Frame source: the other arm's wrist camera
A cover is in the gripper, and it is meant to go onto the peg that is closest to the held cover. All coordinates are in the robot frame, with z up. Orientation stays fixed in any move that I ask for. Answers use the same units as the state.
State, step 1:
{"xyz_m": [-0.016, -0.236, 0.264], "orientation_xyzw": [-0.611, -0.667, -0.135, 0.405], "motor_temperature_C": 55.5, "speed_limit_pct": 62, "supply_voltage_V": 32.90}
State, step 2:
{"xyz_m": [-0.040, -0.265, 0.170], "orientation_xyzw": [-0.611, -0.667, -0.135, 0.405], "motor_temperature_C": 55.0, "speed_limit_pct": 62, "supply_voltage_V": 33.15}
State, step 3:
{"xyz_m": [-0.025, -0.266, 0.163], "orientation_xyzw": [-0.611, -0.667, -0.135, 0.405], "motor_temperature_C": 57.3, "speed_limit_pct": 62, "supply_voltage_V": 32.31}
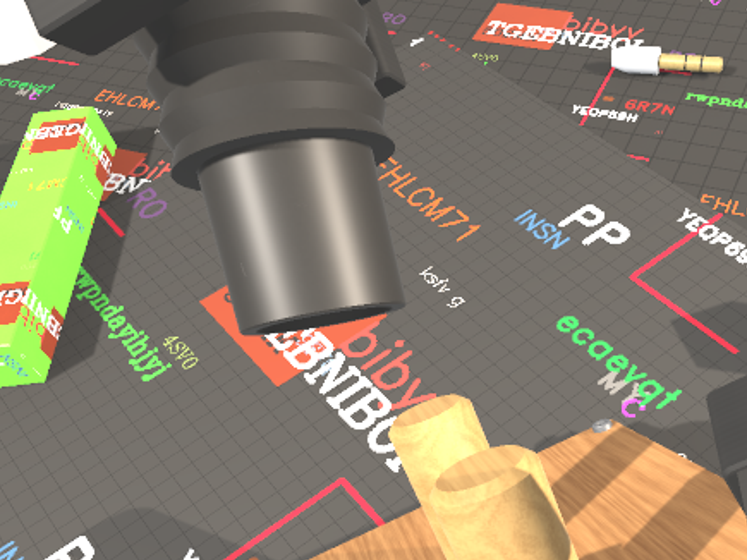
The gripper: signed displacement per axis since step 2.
[0.015, -0.001, -0.007]
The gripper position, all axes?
[-0.025, -0.266, 0.163]
